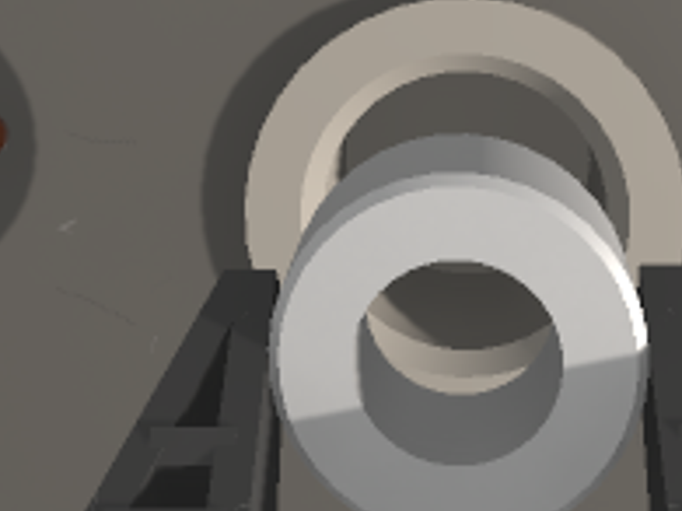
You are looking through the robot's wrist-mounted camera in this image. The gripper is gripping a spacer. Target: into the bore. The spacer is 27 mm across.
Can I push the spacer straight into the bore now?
Yes. It's lined up and straight, so guide it straight in.
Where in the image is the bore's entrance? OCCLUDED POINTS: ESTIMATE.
[464, 216]
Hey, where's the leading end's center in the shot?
[459, 302]
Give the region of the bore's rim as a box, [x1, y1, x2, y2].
[322, 75, 608, 356]
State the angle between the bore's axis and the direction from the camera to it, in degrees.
14°
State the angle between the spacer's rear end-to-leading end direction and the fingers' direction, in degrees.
42°
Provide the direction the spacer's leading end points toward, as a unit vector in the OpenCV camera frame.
[0.06, -0.08, 0.99]
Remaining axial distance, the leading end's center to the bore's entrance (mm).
Can't tell exactly from nearly end-on: probably 22 to 39 mm. A side view would settle it.
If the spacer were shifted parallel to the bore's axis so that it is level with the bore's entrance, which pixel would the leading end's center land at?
[463, 217]
